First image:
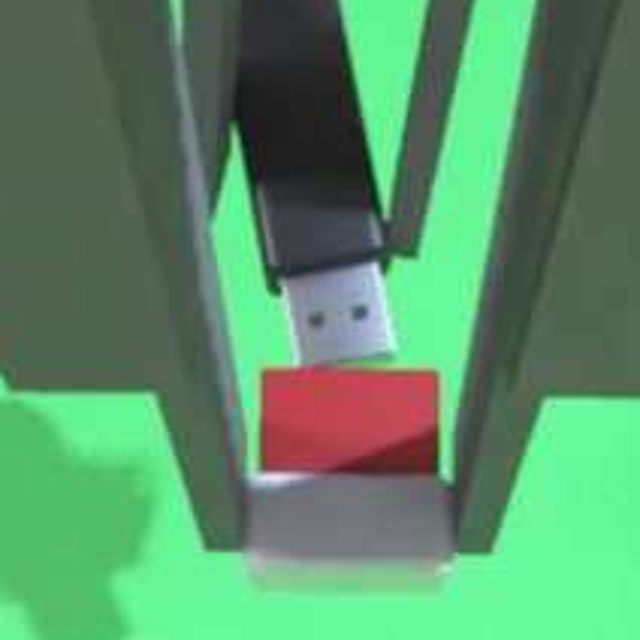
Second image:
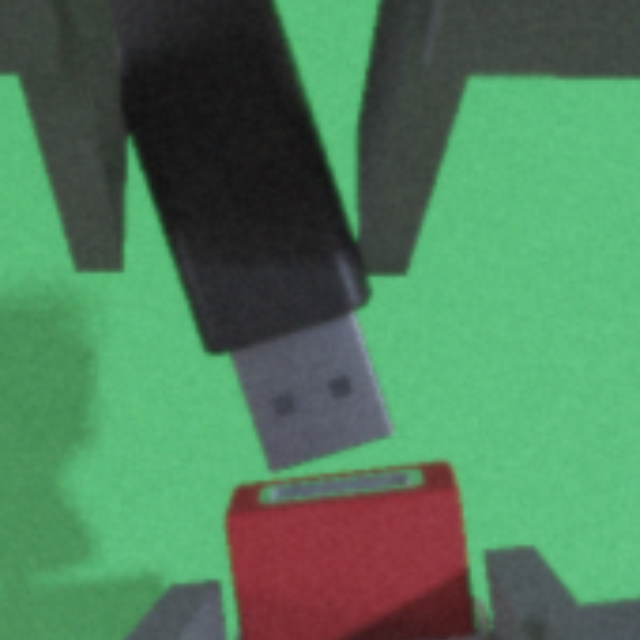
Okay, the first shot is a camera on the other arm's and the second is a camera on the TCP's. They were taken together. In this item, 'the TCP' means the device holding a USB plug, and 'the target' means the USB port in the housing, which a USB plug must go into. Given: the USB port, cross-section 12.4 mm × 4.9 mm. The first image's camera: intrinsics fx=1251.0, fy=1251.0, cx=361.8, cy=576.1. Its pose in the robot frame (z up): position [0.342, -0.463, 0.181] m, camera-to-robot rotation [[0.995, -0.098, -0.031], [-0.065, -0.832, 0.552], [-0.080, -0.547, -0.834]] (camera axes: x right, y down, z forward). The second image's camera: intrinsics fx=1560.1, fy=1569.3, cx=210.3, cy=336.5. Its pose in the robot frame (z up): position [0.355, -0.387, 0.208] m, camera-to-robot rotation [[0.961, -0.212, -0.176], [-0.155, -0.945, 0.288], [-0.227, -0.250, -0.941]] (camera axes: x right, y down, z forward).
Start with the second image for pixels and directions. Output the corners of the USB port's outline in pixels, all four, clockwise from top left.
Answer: (274, 488), (408, 472), (410, 484), (271, 500)
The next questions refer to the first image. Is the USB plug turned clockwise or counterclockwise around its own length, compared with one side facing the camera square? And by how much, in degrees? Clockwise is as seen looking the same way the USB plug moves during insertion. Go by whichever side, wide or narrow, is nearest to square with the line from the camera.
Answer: counterclockwise, 2°
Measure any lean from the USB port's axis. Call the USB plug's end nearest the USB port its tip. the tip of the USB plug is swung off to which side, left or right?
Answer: right
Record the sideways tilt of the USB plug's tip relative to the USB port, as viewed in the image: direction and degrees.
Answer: Right, 11°
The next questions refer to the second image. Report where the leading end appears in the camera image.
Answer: (333, 450)
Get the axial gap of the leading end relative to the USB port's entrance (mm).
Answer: 3.0 mm
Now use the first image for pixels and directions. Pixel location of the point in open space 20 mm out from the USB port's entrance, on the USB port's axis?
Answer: (351, 230)
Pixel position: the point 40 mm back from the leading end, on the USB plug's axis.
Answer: (289, 71)
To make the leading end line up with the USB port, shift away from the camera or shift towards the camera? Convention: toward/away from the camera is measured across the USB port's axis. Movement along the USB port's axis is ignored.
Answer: towards
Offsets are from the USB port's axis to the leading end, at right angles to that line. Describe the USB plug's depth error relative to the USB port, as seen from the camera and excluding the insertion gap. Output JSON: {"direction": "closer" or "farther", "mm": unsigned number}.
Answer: {"direction": "farther", "mm": 1.9}
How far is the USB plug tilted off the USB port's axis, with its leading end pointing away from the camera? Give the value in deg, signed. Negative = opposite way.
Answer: 1
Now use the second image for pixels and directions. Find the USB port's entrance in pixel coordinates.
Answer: (340, 486)
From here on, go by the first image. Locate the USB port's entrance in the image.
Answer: (350, 385)
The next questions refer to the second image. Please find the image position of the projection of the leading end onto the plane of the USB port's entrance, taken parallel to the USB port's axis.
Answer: (337, 482)
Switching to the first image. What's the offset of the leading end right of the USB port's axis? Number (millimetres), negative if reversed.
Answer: -0.3
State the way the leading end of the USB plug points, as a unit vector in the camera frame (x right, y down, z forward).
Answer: [0.19, 0.97, -0.16]
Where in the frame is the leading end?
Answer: (347, 367)
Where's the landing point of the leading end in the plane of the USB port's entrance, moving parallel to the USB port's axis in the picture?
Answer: (347, 390)
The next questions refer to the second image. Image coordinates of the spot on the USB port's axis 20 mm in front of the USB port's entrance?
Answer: (312, 267)
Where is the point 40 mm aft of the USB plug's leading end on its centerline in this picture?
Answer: (190, 29)
